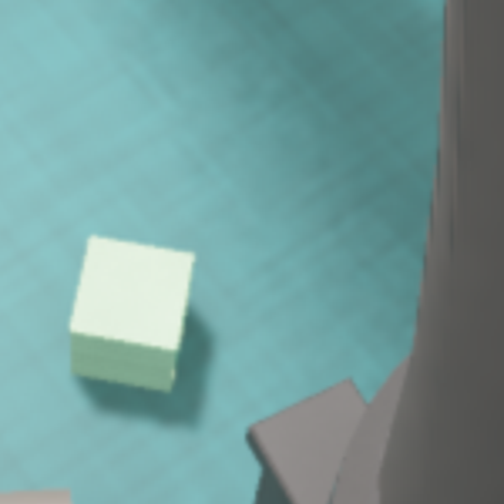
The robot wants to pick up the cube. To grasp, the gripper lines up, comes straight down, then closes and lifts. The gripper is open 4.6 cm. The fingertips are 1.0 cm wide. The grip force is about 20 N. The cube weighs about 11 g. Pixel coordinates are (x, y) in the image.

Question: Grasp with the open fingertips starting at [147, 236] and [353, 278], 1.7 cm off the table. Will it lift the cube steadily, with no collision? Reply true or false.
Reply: false
